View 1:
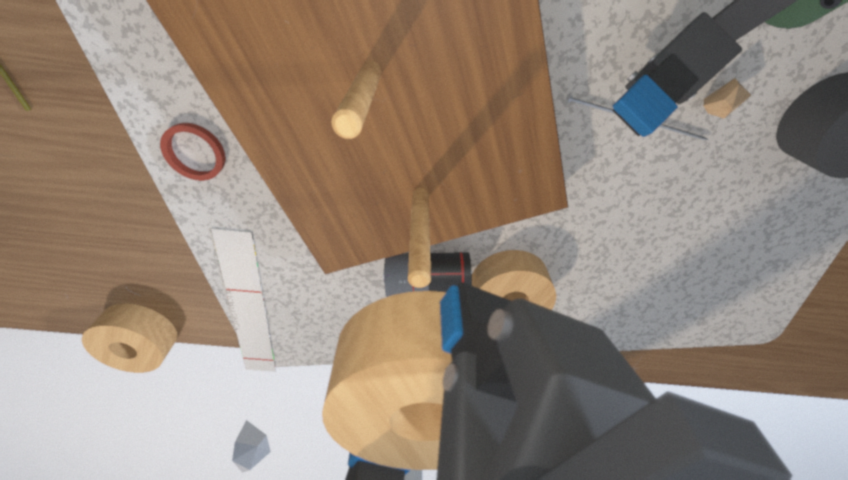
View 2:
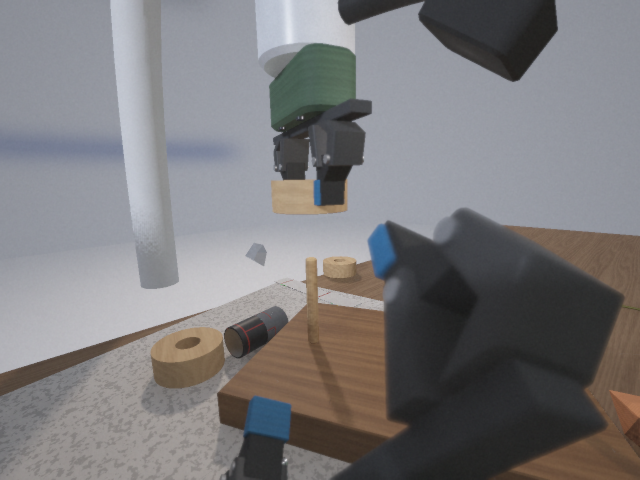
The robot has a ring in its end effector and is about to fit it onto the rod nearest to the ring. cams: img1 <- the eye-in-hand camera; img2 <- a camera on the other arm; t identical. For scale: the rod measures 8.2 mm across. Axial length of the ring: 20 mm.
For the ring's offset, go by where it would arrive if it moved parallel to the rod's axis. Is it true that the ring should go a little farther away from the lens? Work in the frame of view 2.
Yes
